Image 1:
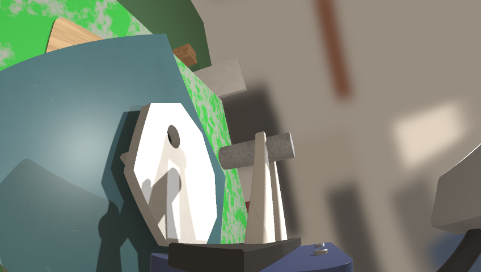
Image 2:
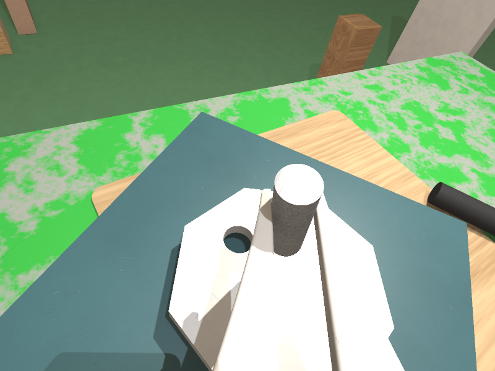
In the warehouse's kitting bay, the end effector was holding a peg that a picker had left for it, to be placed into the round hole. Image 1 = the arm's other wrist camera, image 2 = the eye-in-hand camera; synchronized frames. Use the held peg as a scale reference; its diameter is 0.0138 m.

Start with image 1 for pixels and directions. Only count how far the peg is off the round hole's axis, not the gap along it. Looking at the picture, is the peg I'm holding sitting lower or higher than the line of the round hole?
lower

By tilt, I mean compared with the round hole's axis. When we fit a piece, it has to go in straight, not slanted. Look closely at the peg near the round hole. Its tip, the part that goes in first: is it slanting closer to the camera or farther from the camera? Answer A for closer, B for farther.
B

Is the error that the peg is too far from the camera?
Yes

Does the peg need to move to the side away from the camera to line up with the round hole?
No
